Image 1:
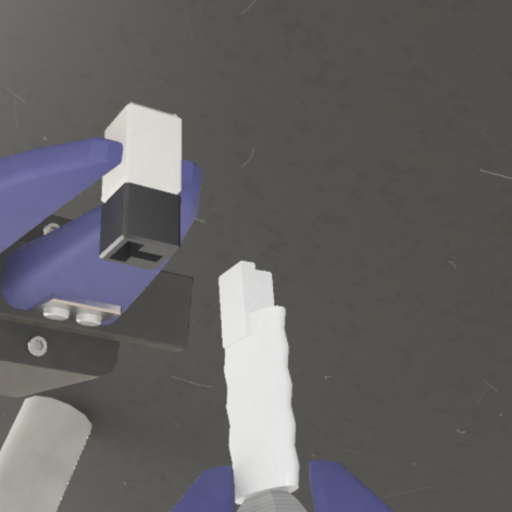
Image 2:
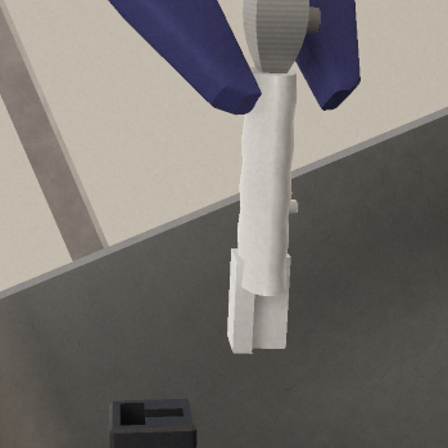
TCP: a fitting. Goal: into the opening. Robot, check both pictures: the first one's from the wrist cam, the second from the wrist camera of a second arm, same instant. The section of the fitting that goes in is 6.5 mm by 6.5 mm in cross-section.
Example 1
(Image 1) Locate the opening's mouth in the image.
(139, 254)

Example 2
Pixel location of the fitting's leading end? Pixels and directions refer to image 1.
(248, 271)

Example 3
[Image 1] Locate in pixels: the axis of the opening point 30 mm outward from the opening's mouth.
(133, 450)

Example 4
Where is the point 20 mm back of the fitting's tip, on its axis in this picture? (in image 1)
(259, 404)

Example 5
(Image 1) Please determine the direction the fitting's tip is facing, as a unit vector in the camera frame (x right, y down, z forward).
[-0.05, -0.91, 0.41]

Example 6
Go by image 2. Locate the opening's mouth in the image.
(151, 413)

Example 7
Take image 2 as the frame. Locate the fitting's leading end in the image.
(257, 346)

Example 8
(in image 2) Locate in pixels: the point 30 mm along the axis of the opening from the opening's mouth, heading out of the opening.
(143, 146)

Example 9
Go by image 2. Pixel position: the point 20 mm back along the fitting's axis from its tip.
(265, 179)

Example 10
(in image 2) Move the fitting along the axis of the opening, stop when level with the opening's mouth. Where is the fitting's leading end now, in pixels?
(257, 379)

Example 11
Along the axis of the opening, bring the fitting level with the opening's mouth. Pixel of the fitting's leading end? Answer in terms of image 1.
(248, 246)

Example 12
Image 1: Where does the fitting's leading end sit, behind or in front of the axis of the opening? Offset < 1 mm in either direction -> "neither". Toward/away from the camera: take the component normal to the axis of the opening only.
In front

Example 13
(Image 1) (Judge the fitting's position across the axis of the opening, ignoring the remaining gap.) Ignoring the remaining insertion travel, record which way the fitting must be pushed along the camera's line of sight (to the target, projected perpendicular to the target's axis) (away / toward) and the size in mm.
Away, 3 mm

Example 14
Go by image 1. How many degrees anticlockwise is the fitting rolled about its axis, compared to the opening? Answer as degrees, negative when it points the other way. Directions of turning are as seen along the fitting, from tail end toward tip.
0

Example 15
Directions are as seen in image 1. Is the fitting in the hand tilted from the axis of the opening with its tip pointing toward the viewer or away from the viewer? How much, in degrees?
2° toward

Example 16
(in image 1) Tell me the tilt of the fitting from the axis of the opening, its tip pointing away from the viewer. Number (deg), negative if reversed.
-2

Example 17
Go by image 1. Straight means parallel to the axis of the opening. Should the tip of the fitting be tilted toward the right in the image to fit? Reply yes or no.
yes

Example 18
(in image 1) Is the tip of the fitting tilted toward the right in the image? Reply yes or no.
no
